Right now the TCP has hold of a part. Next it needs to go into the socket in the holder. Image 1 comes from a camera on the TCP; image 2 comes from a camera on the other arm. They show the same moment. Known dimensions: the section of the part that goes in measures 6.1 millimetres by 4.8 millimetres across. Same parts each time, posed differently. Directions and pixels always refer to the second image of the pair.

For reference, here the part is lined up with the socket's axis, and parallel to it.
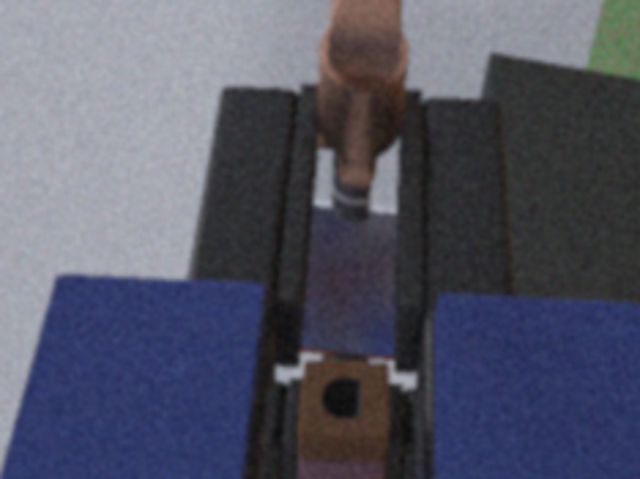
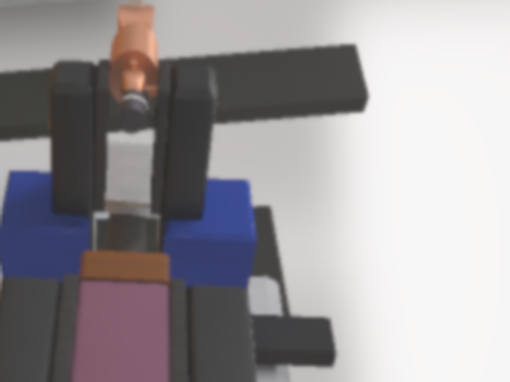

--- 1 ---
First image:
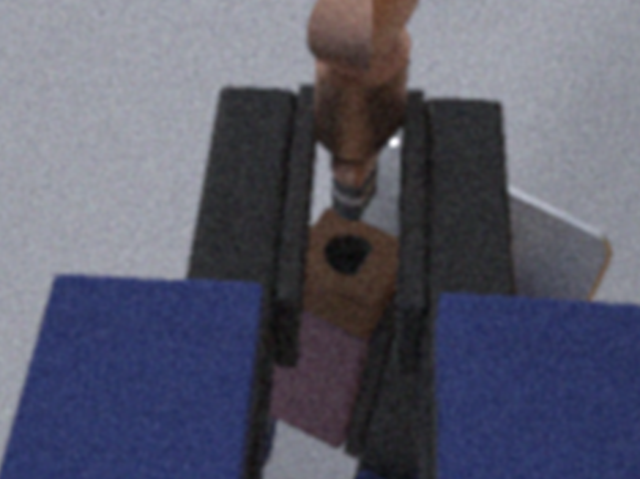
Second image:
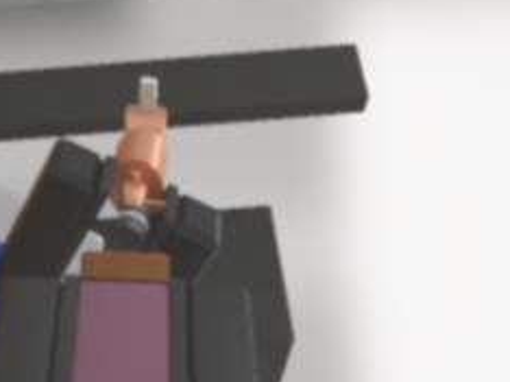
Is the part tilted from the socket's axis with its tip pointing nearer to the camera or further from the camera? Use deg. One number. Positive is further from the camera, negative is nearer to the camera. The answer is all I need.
-3.8
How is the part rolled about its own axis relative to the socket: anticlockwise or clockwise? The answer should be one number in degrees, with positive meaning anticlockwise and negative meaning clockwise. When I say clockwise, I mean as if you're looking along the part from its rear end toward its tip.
0.0
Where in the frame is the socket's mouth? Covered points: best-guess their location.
(124, 282)
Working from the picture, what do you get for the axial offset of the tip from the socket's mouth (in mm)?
12.0 mm

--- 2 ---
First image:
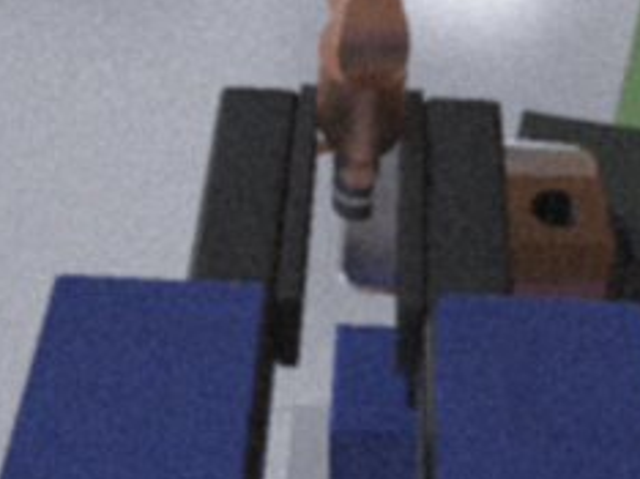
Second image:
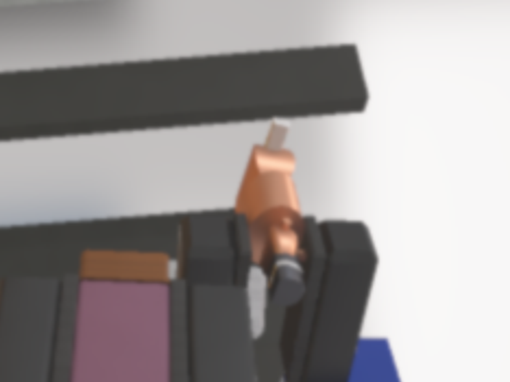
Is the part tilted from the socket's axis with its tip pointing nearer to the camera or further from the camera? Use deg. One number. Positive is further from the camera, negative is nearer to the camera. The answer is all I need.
-3.9
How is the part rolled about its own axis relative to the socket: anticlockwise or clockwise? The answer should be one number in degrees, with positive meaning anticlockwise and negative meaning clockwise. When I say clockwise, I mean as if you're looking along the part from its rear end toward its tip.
+9.6
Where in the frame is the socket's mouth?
(124, 282)
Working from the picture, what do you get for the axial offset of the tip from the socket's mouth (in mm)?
4.1 mm
